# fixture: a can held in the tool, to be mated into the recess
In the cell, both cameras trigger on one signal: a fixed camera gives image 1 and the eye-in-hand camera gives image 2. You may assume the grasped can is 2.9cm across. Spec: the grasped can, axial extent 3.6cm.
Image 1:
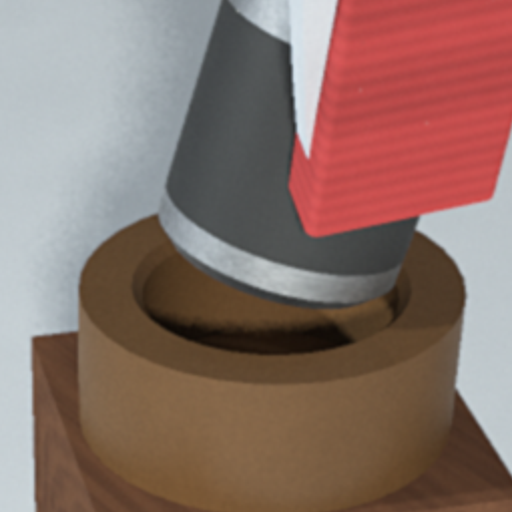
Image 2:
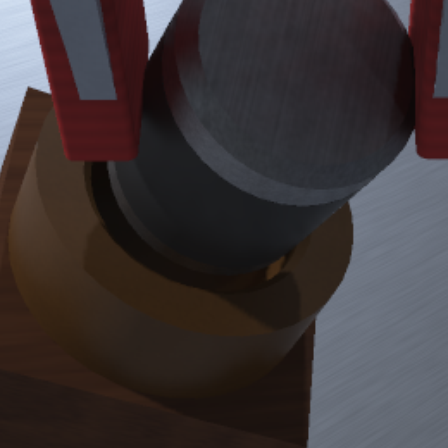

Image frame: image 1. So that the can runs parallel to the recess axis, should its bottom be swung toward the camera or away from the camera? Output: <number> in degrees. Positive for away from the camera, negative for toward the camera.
5
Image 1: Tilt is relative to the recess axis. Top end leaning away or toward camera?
away
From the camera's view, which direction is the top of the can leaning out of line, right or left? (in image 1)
Right
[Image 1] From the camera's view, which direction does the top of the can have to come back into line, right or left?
Left
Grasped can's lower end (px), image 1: [271, 257]
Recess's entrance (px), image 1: [270, 284]
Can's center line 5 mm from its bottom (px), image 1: [285, 218]
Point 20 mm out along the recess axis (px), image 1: [279, 126]
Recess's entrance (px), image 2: [202, 191]
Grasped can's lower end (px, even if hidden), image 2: [210, 175]
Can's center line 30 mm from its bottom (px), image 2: [290, 78]
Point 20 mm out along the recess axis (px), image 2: [254, 96]
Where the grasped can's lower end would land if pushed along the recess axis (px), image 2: [202, 191]
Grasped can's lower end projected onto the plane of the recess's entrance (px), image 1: [270, 284]
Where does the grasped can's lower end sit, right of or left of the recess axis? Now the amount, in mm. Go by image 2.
0.0 mm
